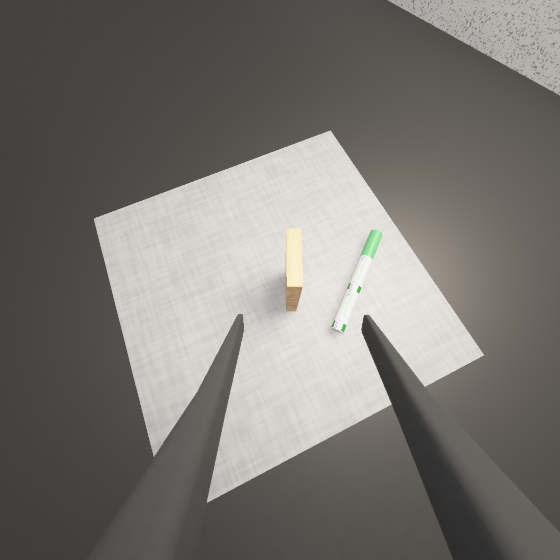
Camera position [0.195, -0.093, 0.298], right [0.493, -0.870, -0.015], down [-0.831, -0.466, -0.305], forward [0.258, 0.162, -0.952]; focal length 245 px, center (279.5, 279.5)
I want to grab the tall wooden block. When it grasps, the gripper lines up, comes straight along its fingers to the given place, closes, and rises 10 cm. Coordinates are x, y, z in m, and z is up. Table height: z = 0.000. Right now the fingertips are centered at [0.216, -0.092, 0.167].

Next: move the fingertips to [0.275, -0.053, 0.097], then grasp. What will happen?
It's held firmly, and lifts cleanly.

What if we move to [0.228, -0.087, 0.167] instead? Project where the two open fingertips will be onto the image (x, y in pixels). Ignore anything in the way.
[246, 297] and [361, 297]

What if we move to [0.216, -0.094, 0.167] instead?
[245, 323] and [364, 323]

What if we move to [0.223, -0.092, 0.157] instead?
[252, 313] and [362, 314]

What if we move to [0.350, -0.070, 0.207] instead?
[328, 72] and [447, 71]

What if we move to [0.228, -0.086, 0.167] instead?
[244, 297] and [359, 298]

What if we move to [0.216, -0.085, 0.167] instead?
[231, 314] and [348, 315]

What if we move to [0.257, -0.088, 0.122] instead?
[276, 280] and [360, 281]

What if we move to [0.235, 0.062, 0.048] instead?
[152, 254] and [208, 254]
